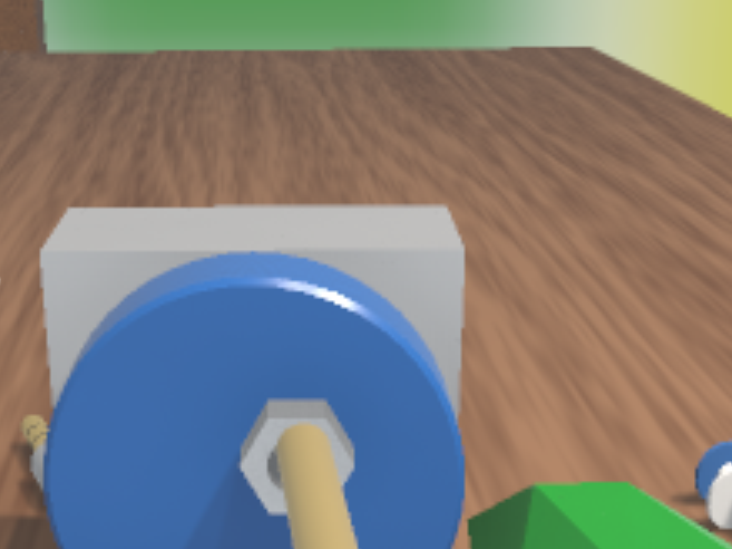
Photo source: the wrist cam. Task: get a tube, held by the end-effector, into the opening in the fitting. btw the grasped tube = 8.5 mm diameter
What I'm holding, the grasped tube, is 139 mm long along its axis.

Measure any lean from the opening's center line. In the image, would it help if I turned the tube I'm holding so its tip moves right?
Yes
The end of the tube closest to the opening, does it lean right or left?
It leans left.
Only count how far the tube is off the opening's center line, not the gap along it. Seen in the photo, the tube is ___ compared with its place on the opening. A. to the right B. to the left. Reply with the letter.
A
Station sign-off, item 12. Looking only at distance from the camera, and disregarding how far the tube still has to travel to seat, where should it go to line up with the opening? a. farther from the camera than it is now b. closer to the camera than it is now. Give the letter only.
a
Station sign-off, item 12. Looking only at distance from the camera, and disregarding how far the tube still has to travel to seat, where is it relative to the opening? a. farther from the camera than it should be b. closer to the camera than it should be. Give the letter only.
b
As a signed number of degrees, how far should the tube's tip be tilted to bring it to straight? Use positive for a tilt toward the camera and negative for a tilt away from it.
-2°
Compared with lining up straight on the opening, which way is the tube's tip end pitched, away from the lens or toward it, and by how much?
Toward the lens, 2°
